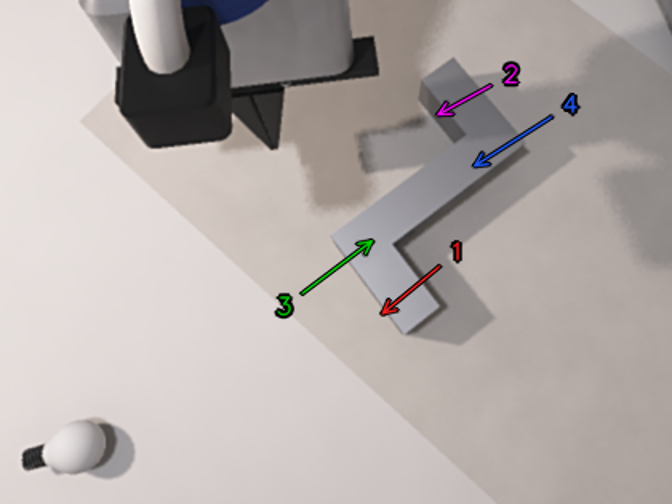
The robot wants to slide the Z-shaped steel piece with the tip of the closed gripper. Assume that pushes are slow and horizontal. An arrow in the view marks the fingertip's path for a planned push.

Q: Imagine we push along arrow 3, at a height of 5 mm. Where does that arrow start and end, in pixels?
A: From [302, 293] to [371, 241]

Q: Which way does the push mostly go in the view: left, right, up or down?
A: right

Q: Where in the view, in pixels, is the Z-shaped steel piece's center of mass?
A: [428, 194]

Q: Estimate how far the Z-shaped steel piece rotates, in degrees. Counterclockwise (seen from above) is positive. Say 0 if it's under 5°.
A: 0
